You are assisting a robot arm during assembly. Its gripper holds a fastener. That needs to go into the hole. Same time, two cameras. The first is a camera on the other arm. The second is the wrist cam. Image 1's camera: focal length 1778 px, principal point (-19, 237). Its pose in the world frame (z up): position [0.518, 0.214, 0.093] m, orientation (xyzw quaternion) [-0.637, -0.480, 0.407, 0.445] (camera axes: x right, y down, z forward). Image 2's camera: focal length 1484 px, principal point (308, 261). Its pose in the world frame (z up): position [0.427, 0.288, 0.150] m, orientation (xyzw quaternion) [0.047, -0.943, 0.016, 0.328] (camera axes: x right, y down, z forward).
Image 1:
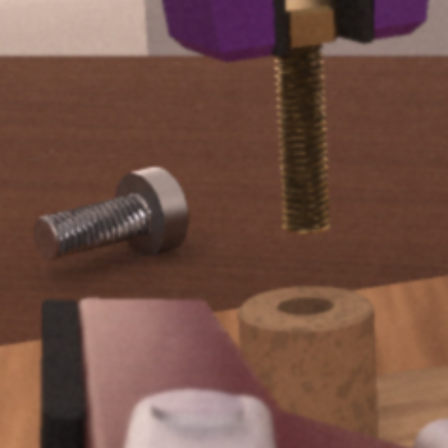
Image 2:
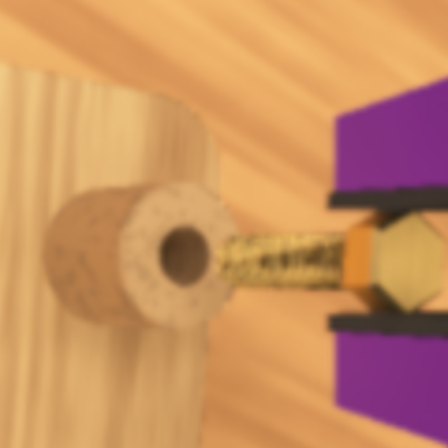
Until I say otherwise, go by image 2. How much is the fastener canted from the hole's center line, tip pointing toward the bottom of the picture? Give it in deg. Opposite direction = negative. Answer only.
0
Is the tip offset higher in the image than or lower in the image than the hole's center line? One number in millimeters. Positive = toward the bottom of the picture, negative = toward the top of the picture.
1
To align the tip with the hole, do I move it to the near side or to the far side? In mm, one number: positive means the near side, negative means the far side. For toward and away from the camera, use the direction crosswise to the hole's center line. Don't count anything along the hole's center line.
0
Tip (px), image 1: (306, 228)
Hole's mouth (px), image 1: (305, 306)
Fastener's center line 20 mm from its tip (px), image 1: (298, 39)
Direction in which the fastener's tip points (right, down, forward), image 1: [0.09, 0.96, 0.27]
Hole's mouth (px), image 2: (184, 256)
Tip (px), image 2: (237, 261)
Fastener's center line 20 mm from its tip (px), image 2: (381, 261)
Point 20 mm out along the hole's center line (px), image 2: (315, 255)
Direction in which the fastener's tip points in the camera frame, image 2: [-0.62, 0.00, 0.78]
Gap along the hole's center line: 8 mm
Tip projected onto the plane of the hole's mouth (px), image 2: (185, 261)
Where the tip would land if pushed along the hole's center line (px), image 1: (309, 304)
